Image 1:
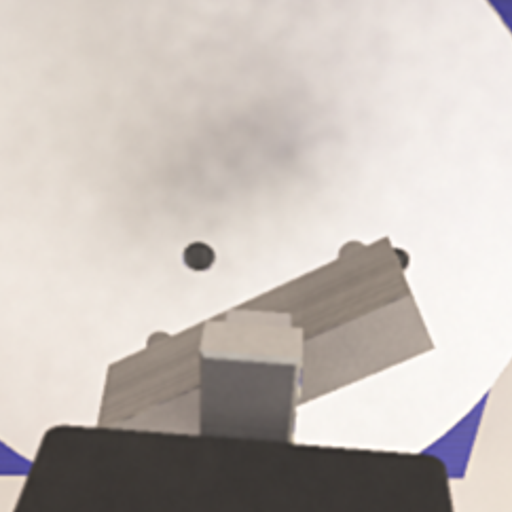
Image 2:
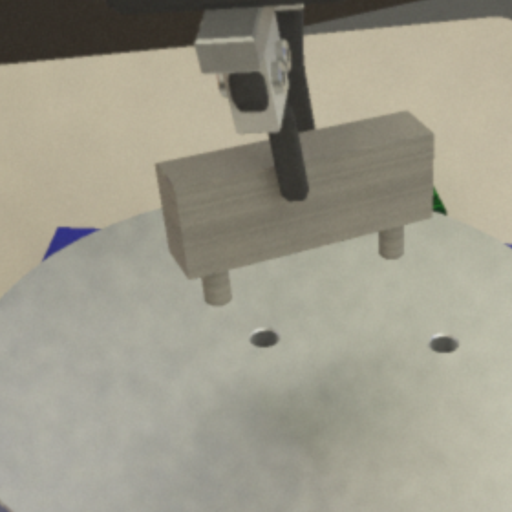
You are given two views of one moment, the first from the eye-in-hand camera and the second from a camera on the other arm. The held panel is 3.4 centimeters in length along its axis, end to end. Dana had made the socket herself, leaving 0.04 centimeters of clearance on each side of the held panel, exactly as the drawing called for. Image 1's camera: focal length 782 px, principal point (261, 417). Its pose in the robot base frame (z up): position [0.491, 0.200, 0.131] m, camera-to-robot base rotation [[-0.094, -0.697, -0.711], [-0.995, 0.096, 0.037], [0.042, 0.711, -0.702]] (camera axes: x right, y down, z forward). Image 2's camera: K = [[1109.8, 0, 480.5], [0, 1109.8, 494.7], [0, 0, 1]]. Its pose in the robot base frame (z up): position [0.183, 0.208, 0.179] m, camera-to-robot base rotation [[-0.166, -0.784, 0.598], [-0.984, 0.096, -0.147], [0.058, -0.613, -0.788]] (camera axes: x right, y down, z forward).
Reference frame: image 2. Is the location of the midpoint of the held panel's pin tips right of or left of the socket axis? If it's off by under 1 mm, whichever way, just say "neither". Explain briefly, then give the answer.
Leading end at (307, 276), socket at (354, 340)
Gap along the axis ≈ 18.6 mm
Pushed straight in, it lands at (311, 338)
Its miss has a component of 42.6 px left
Scale that way ≈ 3.97 px/mm
Offset = 42.6 / 3.97 = 10.7 mm
=> left
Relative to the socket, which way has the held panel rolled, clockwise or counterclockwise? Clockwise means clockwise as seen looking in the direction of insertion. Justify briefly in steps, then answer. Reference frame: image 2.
Across its leading end, its midline runs from (206, 303) to (402, 251)
Matched to the socket, that would run from (200, 273) to (414, 280)
So it's rolled about 29° counterclockwise
=> counterclockwise
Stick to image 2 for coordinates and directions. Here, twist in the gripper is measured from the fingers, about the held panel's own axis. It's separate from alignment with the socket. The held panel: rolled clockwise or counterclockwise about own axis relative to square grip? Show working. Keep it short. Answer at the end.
Across its leading end, its midline runs from (206, 303) to (402, 251)
Square in the fingers, that would run from (200, 273) to (414, 280)
So it's rolled about 29° counterclockwise
=> counterclockwise
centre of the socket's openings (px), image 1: (296, 260)
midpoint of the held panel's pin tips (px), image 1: (253, 299)
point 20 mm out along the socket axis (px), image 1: (305, 304)
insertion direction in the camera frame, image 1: [-0.05, -0.62, 0.78]
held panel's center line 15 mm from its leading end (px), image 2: (304, 221)
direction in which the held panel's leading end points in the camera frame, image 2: [-0.05, 0.71, 0.70]
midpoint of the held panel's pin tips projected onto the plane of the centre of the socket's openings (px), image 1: (250, 258)
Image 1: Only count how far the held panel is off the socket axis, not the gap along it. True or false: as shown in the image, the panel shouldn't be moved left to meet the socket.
True
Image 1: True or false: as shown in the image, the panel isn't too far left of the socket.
False
